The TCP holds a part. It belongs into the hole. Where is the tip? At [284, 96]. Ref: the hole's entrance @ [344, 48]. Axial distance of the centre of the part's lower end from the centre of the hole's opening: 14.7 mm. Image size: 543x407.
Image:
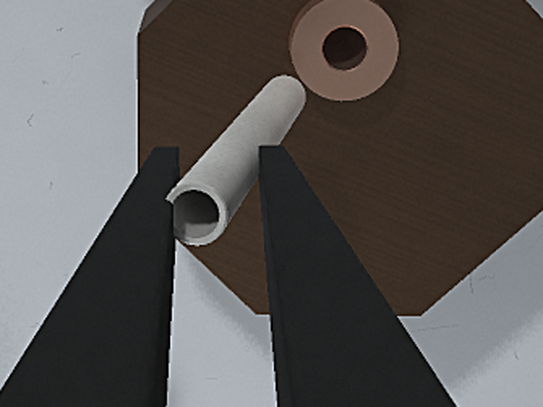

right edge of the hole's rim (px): [367, 48]
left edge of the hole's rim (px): [322, 48]
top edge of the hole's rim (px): [345, 27]
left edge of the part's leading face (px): [263, 96]
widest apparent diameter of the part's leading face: 43 px
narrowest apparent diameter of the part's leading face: 42 px
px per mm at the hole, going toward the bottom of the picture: 4.8
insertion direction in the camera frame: [-0.01, -0.28, 0.96]
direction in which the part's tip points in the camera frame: [0.18, -0.22, 0.96]
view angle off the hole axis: 13.0 degrees

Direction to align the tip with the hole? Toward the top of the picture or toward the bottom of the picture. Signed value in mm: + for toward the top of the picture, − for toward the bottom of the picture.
6.4

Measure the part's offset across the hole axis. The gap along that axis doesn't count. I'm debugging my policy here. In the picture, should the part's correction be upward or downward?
Upward

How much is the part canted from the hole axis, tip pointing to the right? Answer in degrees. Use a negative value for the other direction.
10.7

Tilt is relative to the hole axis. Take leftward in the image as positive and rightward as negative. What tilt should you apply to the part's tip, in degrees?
10.7°

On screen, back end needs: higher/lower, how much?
Lower, 3.6°
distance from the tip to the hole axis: 14.6 mm
